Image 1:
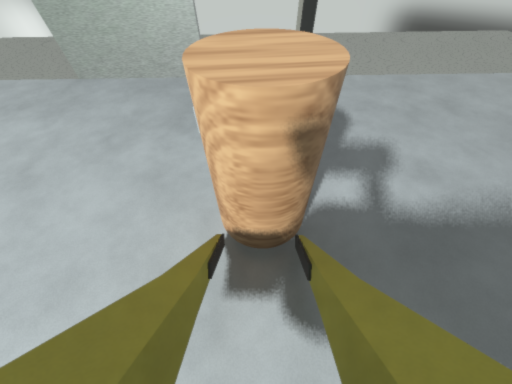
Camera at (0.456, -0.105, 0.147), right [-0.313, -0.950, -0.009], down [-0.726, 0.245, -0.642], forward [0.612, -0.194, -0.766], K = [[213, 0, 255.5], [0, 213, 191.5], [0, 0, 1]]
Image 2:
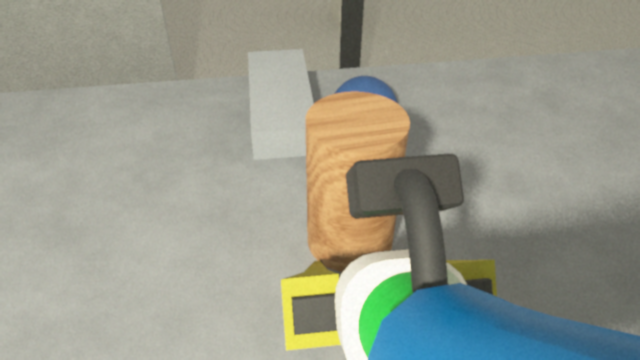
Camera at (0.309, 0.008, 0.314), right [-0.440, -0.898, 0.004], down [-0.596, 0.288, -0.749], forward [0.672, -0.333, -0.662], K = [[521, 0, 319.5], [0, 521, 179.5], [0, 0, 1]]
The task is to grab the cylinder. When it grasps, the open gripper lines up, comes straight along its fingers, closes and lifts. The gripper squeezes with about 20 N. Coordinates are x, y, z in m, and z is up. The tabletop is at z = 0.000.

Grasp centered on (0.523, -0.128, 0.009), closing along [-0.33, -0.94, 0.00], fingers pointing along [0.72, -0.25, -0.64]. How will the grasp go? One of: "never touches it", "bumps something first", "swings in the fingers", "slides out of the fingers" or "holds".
slides out of the fingers
